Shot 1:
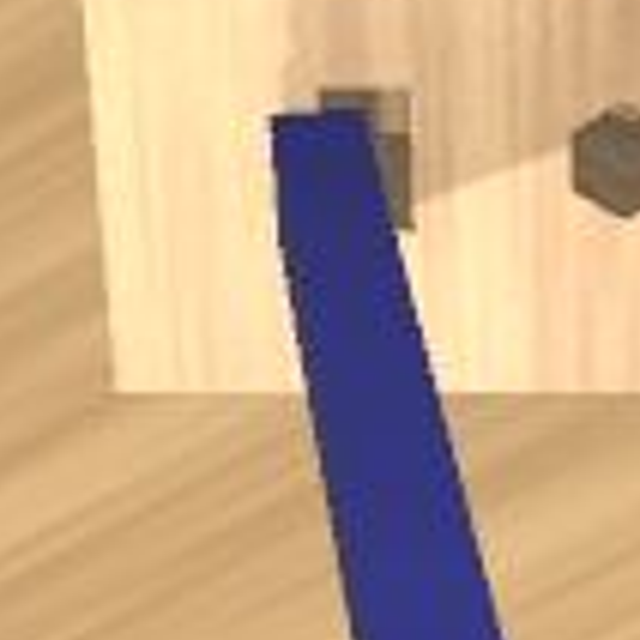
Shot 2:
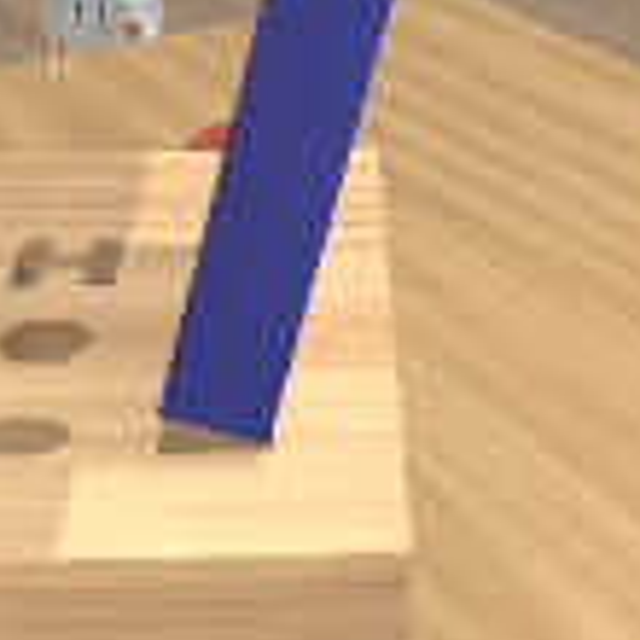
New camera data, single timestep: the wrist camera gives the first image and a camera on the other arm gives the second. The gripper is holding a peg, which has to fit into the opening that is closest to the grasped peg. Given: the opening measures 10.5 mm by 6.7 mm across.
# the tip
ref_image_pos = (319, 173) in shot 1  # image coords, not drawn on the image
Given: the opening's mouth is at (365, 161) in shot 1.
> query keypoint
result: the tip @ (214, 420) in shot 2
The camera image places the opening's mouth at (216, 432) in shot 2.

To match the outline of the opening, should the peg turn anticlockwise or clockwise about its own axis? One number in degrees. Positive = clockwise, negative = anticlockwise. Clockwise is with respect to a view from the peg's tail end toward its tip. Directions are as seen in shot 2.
0.0
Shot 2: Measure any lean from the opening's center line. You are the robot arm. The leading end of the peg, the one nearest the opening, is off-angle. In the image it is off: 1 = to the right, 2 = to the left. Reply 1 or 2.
2
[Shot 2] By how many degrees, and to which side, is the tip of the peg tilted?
17.8° to the left
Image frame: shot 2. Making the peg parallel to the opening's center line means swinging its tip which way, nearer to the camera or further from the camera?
Further
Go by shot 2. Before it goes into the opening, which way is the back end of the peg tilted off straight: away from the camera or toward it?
The back end is tilted 12.1° away from the camera.
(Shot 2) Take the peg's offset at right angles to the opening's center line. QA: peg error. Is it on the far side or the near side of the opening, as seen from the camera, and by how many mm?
Near side, 2.9 mm
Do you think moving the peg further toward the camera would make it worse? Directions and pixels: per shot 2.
Yes
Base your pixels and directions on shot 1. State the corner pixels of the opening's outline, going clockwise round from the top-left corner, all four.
(315, 88), (410, 88), (415, 233), (322, 233)
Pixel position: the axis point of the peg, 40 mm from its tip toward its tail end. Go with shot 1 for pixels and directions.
(396, 520)
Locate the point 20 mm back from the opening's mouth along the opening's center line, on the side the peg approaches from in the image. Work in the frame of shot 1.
(327, 231)
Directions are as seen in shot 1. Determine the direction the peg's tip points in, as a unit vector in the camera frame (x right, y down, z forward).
[-0.23, -0.58, 0.78]
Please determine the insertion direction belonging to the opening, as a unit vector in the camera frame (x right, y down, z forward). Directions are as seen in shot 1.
[0.00, -0.33, 0.94]
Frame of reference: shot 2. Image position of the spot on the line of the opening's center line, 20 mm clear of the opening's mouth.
(203, 238)
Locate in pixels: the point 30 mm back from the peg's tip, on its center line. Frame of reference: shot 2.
(299, 98)
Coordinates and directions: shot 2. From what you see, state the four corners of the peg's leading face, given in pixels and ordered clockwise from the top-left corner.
(161, 395), (269, 422), (268, 445), (156, 417)
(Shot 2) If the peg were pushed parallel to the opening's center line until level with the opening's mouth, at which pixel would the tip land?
(216, 449)
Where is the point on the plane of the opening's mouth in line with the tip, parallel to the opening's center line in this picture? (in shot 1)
(325, 163)
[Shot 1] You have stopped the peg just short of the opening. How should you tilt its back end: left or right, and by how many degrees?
Left, 13.1°
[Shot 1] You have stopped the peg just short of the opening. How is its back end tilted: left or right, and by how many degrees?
Right, 13.1°
